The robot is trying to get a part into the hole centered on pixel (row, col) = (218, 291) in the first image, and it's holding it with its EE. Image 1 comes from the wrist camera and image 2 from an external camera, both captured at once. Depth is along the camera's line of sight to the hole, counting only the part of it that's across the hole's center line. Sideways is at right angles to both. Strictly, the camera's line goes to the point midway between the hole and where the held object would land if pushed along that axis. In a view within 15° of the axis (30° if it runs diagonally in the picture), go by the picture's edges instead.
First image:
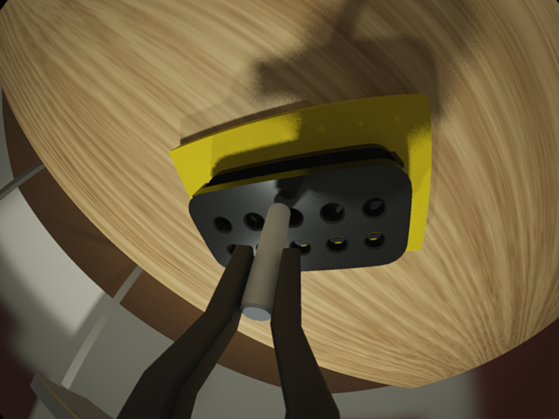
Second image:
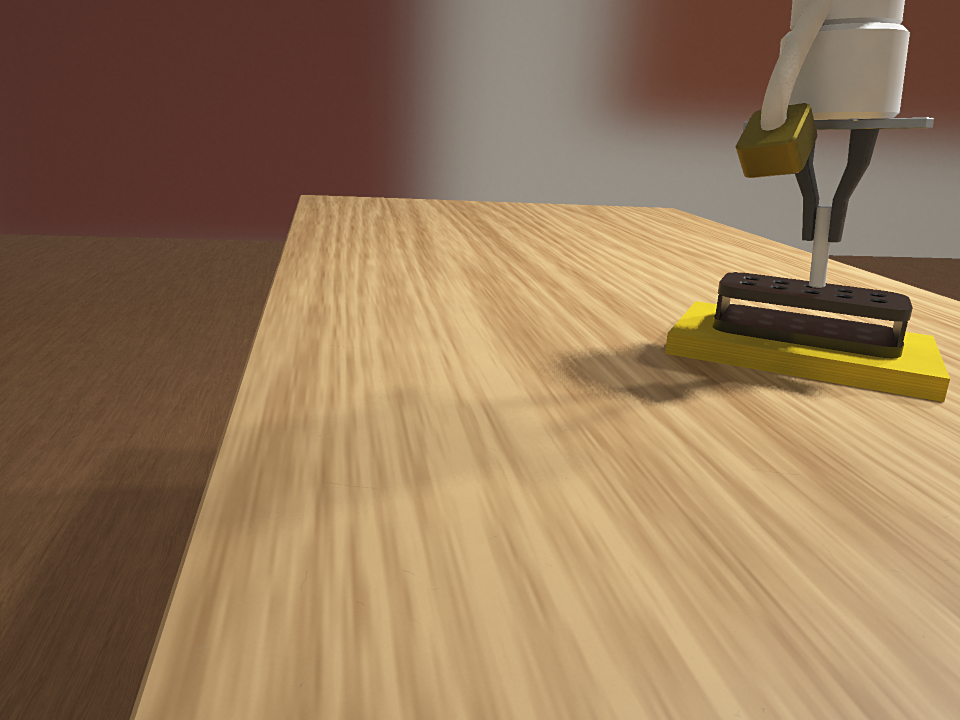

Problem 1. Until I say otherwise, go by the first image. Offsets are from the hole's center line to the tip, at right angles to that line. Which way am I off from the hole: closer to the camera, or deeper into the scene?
Closer to the camera.
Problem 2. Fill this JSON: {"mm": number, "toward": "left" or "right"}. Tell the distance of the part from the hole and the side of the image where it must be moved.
{"mm": 7, "toward": "right"}
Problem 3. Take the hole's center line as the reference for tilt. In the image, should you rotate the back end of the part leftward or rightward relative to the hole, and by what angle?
Leftward, 4.3°
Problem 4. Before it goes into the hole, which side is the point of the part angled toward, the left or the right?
It's angled toward the left.
